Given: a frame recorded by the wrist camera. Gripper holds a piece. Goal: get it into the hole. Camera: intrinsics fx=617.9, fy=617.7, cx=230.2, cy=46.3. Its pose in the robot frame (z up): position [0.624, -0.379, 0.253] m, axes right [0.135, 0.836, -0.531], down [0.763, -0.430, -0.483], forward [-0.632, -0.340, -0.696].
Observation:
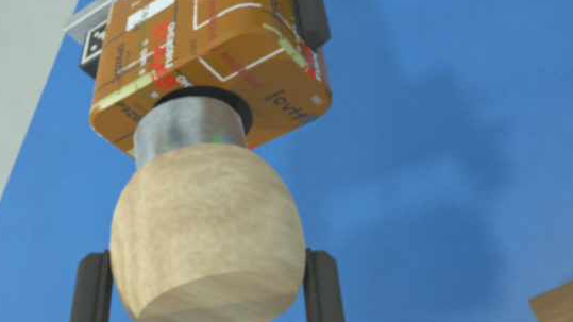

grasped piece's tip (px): (187,130)
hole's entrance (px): (201,120)
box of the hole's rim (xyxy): [149, 85, 252, 152]
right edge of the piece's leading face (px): (238,124)
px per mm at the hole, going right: 4.4
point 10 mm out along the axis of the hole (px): (200,156)
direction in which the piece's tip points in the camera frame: [-0.19, -0.70, 0.69]
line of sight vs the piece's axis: 53°
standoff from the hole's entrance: 10.0 mm
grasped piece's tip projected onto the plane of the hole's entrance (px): (189,94)
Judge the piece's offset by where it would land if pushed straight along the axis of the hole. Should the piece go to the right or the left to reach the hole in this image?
The right
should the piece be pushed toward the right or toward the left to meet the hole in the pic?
toward the right
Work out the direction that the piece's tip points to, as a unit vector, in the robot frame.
[-1.00, -0.09, -0.04]
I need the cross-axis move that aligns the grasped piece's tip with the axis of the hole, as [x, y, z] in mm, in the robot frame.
[1.4, -2.8, -8.6]
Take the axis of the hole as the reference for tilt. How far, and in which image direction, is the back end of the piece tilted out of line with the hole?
10° to the right
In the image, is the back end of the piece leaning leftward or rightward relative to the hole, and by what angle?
Rightward, 10°
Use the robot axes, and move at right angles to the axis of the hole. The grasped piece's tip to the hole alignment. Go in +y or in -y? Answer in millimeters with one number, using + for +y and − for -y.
-2.8
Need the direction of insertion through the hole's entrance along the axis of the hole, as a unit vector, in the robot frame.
[-0.99, 0.02, -0.17]
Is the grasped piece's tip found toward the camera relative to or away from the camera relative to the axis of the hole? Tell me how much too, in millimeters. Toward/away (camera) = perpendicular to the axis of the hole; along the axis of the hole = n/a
toward, 8.7 mm
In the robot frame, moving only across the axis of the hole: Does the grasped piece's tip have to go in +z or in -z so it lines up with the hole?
-z
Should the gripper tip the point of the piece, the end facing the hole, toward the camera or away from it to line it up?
Away from it
